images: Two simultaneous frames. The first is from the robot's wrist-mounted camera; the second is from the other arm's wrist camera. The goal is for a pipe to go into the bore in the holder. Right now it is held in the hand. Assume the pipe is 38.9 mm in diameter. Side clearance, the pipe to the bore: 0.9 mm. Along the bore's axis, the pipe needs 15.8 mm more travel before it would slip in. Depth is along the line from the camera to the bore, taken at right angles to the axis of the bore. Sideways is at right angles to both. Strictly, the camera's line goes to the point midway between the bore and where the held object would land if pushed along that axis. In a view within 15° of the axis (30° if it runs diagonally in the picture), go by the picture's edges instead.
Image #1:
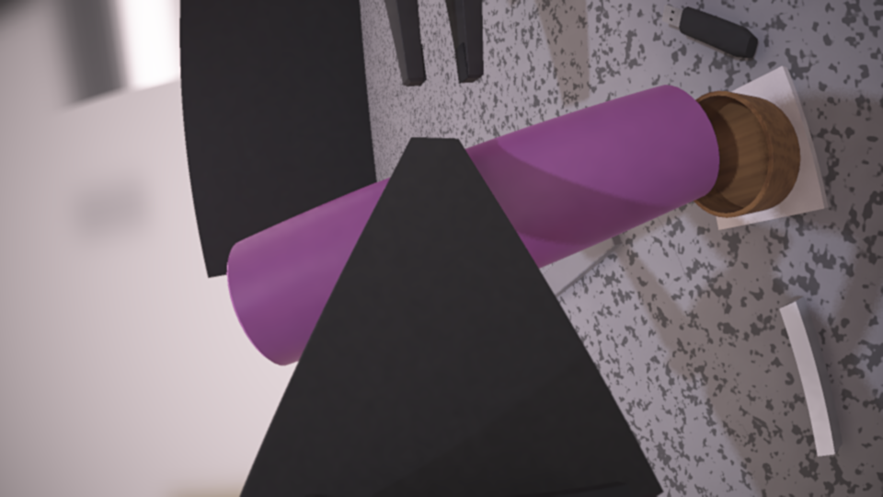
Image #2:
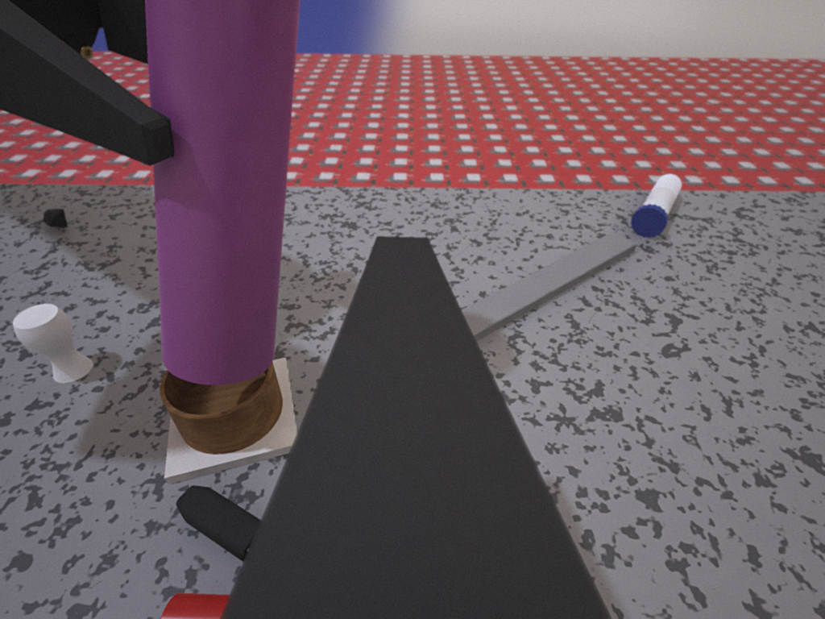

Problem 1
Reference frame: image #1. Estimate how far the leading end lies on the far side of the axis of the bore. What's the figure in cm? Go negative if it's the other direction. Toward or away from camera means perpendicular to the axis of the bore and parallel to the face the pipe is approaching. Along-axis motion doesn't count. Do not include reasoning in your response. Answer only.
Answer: 0.7
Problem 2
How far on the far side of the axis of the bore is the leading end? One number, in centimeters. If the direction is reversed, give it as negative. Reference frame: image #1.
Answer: 0.7
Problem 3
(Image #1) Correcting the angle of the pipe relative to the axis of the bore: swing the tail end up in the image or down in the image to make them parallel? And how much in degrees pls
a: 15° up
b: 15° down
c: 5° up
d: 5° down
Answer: a
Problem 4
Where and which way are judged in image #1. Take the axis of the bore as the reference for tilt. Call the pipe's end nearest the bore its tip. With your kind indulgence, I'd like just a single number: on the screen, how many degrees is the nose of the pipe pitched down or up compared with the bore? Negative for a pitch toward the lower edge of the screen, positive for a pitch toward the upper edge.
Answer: +15°
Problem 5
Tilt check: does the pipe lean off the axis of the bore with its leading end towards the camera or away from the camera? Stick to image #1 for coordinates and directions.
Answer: towards
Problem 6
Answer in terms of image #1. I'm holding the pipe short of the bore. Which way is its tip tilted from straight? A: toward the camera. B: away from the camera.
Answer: A
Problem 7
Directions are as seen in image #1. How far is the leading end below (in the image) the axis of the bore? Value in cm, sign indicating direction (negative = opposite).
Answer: -0.4
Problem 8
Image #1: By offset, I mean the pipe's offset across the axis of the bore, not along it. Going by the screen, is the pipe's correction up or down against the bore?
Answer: The correction is down on the screen.
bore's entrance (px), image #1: (719, 154)
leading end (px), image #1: (677, 142)
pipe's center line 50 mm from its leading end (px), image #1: (548, 191)
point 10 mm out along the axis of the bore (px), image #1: (703, 154)
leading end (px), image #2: (220, 354)
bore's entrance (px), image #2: (217, 373)
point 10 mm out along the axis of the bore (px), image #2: (210, 357)
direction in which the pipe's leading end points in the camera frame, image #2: [-0.19, 0.89, 0.42]
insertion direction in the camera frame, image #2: [-0.01, 0.76, 0.65]
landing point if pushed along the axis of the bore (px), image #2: (231, 381)
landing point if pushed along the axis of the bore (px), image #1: (704, 142)
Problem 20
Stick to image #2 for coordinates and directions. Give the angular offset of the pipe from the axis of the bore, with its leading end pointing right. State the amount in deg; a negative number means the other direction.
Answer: -17
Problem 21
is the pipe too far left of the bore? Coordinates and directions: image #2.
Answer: no
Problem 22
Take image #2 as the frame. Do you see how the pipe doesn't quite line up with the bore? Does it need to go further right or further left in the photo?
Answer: It needs to go further left.
